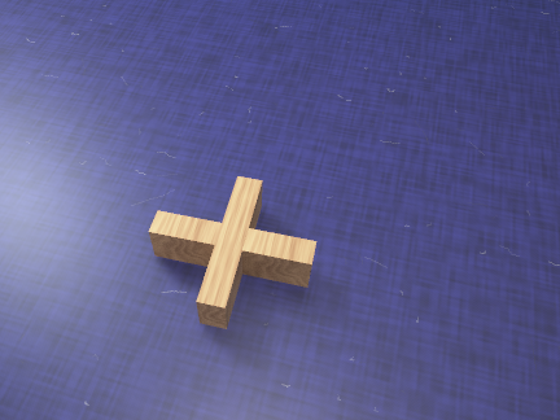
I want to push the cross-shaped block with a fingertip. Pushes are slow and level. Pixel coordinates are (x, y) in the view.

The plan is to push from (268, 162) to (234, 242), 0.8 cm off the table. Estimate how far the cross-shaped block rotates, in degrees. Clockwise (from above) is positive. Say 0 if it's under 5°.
0
